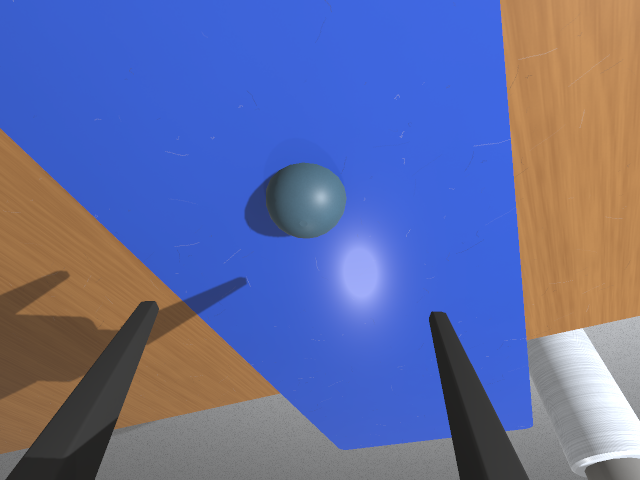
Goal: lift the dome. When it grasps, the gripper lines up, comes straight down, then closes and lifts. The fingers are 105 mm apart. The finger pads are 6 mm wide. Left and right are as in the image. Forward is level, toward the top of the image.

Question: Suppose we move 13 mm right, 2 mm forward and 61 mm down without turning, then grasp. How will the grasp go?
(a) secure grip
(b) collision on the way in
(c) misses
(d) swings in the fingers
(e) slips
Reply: e

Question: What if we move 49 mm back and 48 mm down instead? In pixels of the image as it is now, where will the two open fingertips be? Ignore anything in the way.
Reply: (213, 291) and (395, 298)

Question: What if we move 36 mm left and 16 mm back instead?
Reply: (84, 327) and (335, 336)
